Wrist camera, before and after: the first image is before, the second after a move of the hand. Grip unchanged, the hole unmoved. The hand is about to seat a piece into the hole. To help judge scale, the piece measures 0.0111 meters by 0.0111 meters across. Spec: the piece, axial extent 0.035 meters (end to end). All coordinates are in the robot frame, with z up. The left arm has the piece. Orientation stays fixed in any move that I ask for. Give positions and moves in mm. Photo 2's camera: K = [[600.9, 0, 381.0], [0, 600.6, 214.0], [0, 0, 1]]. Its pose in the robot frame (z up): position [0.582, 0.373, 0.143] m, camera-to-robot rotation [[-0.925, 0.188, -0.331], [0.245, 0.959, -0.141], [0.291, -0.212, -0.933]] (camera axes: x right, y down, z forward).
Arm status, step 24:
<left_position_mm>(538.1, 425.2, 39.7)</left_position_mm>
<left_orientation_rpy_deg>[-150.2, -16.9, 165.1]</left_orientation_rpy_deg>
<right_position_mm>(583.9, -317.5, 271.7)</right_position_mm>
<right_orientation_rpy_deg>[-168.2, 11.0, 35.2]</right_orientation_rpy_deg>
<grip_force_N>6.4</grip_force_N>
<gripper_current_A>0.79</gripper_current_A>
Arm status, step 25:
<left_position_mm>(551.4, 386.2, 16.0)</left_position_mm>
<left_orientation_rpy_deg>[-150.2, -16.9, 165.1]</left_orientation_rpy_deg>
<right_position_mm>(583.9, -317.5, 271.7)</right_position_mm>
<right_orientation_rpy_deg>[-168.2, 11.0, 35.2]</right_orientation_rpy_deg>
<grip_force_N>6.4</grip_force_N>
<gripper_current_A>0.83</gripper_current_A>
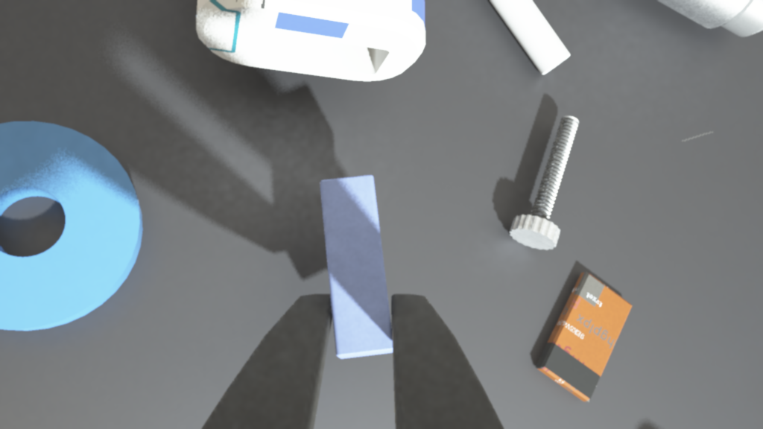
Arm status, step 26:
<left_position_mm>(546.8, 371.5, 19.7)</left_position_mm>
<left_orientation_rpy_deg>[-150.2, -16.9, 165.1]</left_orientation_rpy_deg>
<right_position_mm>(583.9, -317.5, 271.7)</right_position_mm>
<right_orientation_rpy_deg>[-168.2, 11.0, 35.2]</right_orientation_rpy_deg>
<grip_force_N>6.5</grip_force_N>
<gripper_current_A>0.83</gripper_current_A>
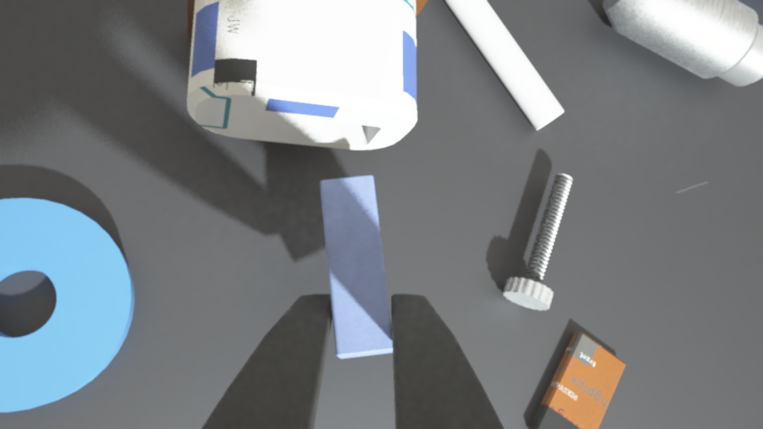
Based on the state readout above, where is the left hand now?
(546.8, 371.5, 19.7)

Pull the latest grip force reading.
6.5 N

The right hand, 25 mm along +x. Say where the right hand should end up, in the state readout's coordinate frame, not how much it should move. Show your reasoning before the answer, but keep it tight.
Now at (583.9, -317.5, 271.7)
Move by (25.0, 0.0, 0.0)
x: 583.9 + 25.0 = 608.9
y: -317.5 + 0.0 = -317.5
z: 271.7 + 0.0 = 271.7
Answer: (608.9, -317.5, 271.7)
